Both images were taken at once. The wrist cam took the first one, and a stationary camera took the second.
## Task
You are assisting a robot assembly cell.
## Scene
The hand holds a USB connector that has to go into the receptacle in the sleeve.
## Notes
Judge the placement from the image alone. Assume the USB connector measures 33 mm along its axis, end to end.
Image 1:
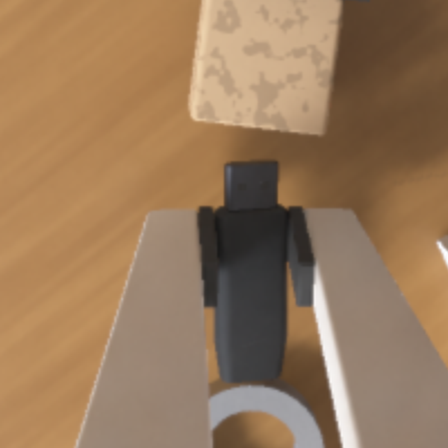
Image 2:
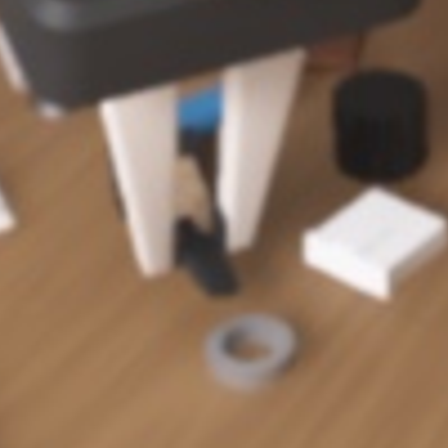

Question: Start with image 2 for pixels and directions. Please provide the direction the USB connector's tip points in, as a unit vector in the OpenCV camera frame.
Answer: [-0.41, -0.42, 0.81]
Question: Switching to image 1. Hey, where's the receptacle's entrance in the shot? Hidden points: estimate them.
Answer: [254, 120]
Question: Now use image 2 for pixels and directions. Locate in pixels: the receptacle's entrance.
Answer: [177, 222]
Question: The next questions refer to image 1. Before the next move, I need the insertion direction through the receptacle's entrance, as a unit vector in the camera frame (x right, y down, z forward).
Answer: [0.12, -0.99, -0.10]
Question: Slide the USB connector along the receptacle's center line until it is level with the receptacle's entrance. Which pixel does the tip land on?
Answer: [256, 123]
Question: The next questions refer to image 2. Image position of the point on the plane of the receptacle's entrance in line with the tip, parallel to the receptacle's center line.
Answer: [176, 213]
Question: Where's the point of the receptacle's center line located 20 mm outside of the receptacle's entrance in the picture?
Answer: [194, 263]
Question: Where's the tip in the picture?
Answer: [181, 224]
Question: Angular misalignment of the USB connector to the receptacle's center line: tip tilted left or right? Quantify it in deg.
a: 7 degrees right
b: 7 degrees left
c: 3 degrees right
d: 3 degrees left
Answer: b
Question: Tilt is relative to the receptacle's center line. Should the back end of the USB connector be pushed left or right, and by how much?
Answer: Left, 7°
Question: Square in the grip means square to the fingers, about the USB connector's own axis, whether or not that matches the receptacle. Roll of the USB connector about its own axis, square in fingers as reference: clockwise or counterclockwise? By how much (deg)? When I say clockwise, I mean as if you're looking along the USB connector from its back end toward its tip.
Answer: Can't tell exactly from this view: somewhere between 21 degrees clockwise and 23 degrees counterclockwise. A closer look or another angle would help.
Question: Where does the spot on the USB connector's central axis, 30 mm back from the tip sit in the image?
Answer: [220, 285]
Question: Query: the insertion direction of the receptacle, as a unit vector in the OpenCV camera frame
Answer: [-0.29, -0.43, 0.86]
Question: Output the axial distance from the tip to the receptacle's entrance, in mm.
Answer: 5.8 mm
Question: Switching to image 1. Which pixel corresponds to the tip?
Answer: [251, 162]
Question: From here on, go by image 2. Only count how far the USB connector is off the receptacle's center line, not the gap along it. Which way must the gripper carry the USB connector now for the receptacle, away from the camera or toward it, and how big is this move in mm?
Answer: Away from the camera, 3.1 mm.
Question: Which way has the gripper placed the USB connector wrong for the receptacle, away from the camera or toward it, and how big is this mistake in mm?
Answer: Toward the camera, 3.1 mm.
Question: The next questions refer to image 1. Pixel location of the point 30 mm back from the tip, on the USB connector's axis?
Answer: [250, 357]
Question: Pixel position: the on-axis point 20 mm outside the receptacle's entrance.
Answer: [237, 249]
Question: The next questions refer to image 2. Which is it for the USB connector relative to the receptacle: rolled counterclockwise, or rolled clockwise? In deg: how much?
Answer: Can't tell exactly from this view: probably between 28 degrees clockwise and 16 degrees counterclockwise. A closer look or another angle would help.
